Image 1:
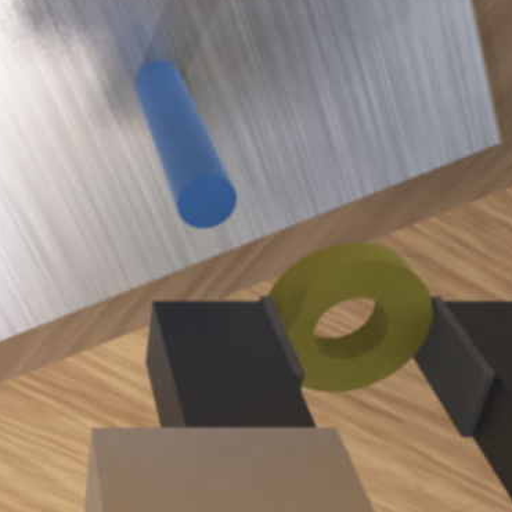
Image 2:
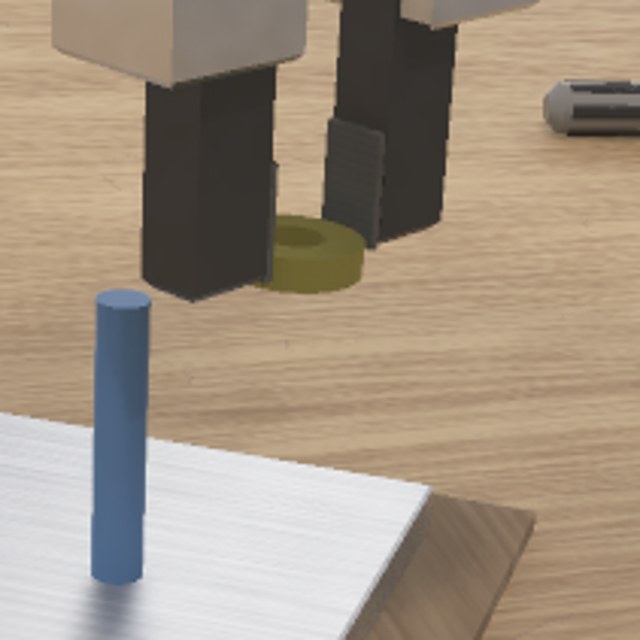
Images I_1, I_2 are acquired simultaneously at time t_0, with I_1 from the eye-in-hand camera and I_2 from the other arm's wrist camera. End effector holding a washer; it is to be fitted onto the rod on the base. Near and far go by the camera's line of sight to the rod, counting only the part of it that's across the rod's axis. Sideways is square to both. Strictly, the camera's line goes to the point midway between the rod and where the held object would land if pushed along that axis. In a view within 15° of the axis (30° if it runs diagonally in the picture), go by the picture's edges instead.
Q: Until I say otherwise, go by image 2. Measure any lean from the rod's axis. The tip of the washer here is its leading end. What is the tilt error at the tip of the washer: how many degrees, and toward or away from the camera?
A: 1.5° toward the camera
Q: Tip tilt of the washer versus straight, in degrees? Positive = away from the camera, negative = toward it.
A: -1.5°
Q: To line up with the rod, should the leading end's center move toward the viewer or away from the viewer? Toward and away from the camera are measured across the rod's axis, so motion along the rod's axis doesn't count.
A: Toward
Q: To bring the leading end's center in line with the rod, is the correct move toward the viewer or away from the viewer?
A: Toward
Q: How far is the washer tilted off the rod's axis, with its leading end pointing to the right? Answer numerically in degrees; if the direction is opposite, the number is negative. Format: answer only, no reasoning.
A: -1.7
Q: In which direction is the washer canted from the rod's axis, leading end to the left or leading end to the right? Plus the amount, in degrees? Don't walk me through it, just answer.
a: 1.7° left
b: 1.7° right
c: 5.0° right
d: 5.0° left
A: a
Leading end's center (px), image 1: [338, 308]
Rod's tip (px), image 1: [206, 202]
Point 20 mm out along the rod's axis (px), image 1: [241, 287]
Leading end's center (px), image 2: [288, 270]
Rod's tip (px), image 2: [123, 298]
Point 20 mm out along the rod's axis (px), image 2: [126, 155]
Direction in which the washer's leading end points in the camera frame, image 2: [-0.10, 0.89, 0.44]
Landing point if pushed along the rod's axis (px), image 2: [286, 296]
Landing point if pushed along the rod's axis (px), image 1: [329, 292]
